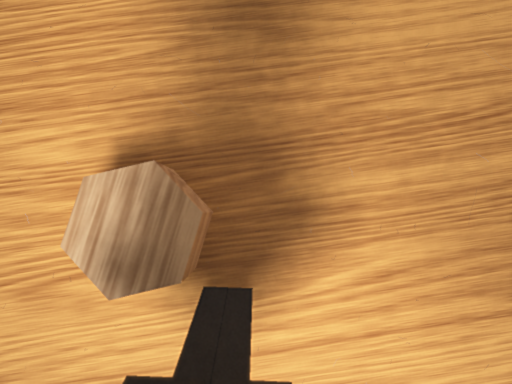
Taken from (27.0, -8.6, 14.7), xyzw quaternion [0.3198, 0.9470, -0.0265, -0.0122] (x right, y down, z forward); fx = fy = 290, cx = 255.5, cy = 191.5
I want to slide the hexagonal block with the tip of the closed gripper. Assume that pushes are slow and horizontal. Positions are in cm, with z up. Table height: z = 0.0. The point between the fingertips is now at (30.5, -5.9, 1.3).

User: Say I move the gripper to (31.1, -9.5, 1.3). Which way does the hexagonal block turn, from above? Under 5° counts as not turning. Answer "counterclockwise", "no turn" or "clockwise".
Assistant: no turn

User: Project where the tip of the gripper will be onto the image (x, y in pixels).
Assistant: (171, 249)
